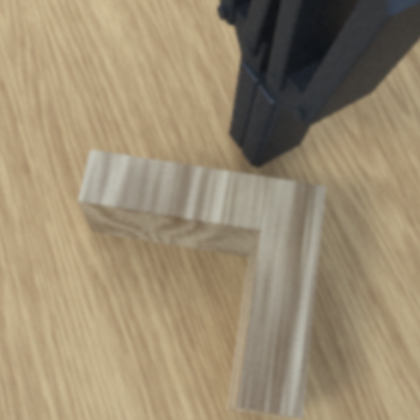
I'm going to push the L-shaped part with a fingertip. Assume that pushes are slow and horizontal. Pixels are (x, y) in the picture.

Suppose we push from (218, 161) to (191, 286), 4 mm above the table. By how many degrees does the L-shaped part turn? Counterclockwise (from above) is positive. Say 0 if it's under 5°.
35
